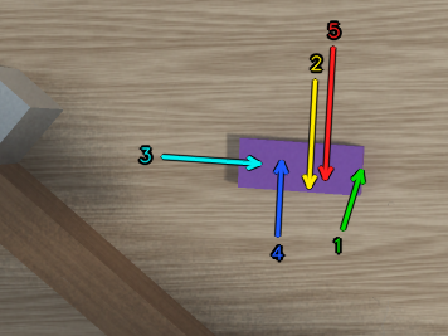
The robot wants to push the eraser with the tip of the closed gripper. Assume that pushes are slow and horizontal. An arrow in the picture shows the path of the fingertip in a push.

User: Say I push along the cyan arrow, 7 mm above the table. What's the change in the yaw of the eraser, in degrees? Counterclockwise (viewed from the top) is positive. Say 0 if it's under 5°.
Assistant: 0
